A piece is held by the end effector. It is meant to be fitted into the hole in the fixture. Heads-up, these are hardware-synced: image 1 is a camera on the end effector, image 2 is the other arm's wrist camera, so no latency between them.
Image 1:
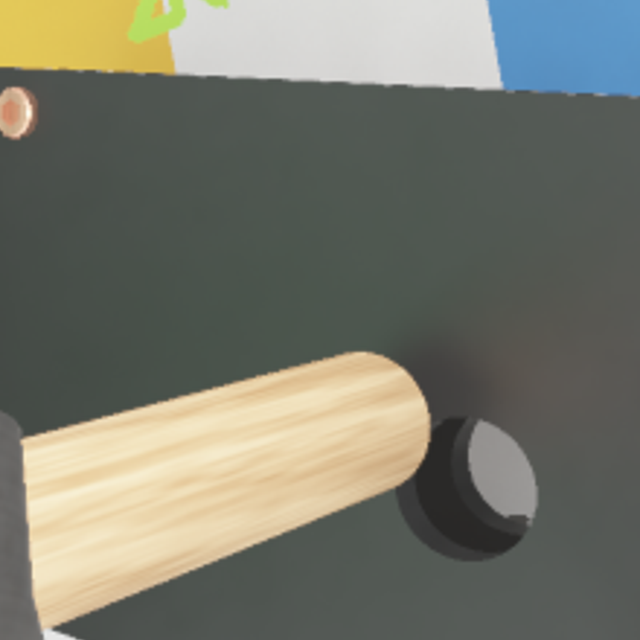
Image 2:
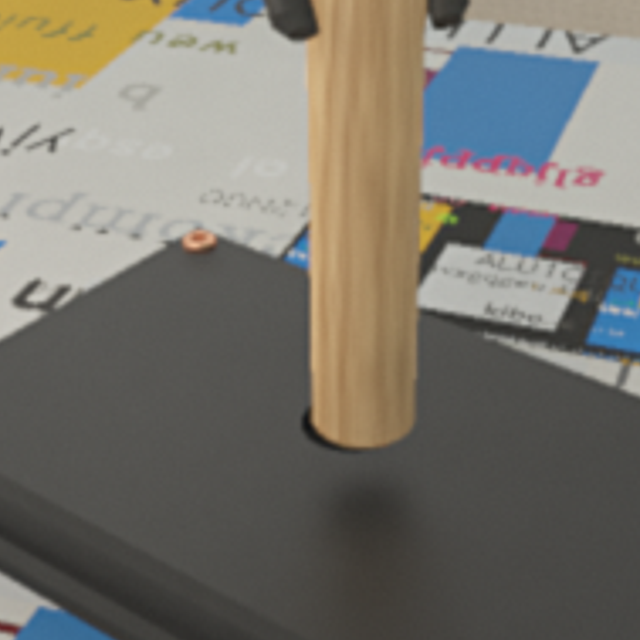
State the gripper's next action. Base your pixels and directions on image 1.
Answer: Move the piece 10 mm toward the bottom of the picture and 3 mm to the near side. Then guide it straight in.
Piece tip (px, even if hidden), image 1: [372, 419]
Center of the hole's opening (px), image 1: [463, 489]
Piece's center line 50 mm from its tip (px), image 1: [66, 522]
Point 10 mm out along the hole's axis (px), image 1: [420, 508]
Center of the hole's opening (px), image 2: [350, 421]
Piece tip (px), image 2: [363, 427]
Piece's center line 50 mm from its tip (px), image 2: [365, 108]
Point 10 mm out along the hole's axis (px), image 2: [349, 367]
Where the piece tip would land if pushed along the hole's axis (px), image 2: [364, 462]
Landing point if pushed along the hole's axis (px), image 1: [401, 410]
